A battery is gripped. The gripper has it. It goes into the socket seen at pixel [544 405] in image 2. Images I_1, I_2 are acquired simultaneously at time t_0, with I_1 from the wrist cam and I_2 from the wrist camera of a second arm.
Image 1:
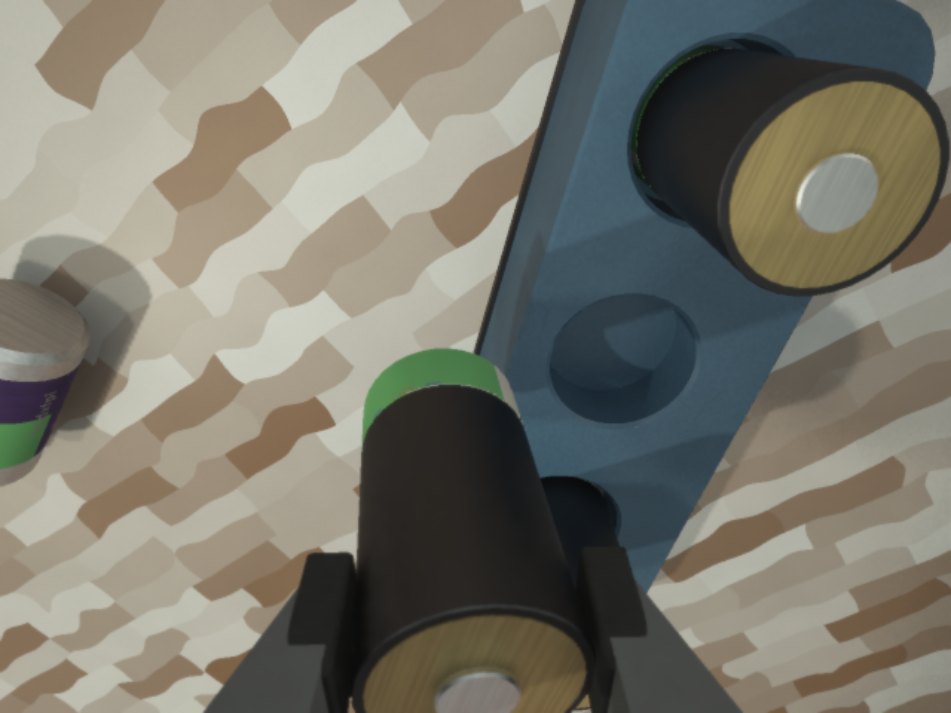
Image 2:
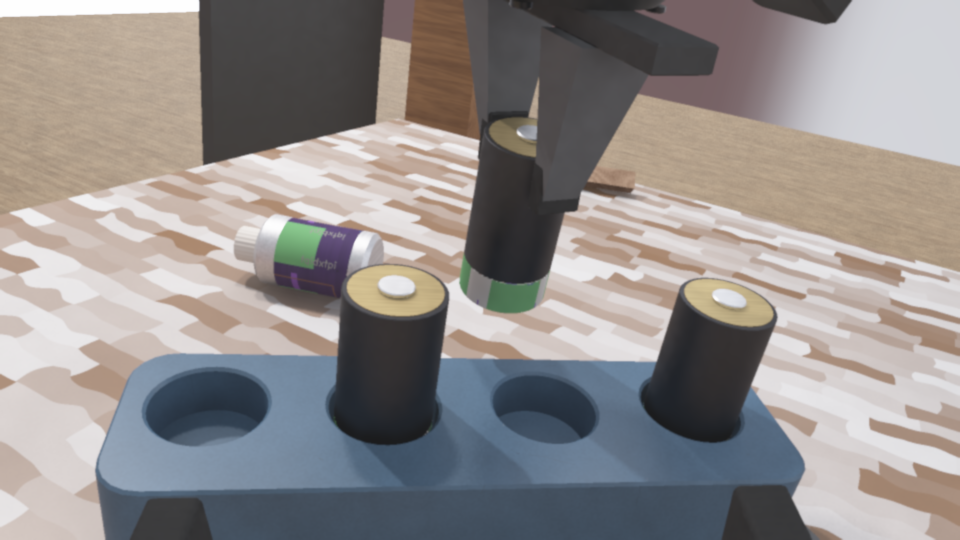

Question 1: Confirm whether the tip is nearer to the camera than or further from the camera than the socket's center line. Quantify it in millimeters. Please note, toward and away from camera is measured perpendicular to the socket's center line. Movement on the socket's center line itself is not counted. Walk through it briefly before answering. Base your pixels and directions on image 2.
Image 2: tip at (501, 287), socket at (544, 405)
Image 1: tip at (440, 412), socket at (623, 365)
Let g be the gap along the axis, d the offset away from image 2's camera, and s the offset to the right in image 2
s ≈ -19.0 mm
In image 2 it looks 31.0 mm out along the axis: 0.79 g + 0.61 d + 0.04 s = 31.0
In image 1 it looks -5.2 mm out along the axis: 0.54 g - 0.73 d - 0.41 s = -5.2
Solving: g = 16.8 mm, d = 30.3 mm
Final answer: 30.3 mm further
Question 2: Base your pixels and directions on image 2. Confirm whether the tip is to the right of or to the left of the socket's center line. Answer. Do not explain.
Left
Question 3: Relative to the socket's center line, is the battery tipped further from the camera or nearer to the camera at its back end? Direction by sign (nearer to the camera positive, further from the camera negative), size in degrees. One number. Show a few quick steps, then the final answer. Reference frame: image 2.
Tip at (501, 287)
50 mm back along its center line: (533, 136)
If it were straight, that would be at (530, 128)
The difference has a component of 6.2 px nearer to the camera
At about 1.19 px/mm, that's 6.2 / 1.19 = 5.2 mm
Its back end leans asin(5.2 / 50) = 6° that way, so its tip points further from the camera
Final answer: +6
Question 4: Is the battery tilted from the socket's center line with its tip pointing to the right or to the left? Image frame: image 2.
Left
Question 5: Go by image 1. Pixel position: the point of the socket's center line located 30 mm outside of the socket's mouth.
(667, 460)
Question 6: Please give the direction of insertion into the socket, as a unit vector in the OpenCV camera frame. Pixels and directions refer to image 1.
[-0.03, -0.49, 0.87]
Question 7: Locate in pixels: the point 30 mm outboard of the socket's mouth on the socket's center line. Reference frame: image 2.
(566, 314)
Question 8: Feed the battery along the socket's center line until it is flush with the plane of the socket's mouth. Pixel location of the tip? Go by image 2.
(493, 333)
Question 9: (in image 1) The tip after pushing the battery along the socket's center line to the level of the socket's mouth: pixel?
(442, 364)
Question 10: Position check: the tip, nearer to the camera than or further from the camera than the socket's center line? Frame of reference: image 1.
Nearer
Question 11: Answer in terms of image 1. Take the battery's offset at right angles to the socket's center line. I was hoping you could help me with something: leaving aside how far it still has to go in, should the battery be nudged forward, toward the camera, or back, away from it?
back
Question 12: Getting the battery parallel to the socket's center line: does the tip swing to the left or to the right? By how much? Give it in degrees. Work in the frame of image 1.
5° right
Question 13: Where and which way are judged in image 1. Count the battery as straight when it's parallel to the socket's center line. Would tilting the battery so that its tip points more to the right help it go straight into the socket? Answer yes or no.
yes
